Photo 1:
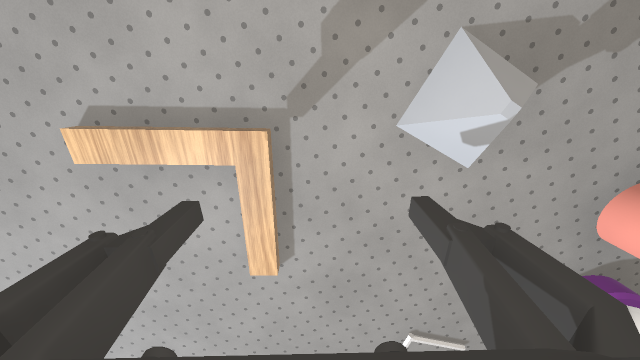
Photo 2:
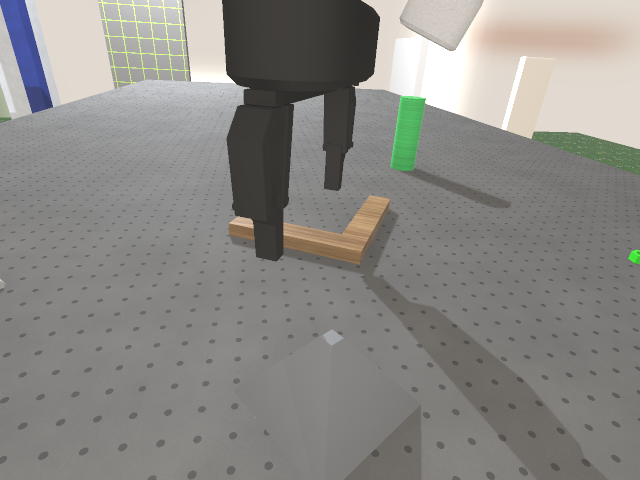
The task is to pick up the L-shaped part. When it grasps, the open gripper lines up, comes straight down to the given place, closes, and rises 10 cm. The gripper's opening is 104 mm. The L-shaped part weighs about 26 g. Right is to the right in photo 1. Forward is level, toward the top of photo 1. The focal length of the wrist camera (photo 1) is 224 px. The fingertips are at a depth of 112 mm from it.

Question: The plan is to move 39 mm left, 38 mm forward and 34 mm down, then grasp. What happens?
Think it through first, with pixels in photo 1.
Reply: Open fingertips: (148, 124) and (330, 120)
Their height above the table: 7 mm
Way in: a finger hits the L-shaped part at (132, 134).
Answer: A finger hits the L-shaped part on the way in.

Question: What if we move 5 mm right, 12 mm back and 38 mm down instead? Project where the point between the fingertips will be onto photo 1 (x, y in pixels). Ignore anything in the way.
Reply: (315, 196)

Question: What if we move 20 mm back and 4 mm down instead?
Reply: (307, 236)
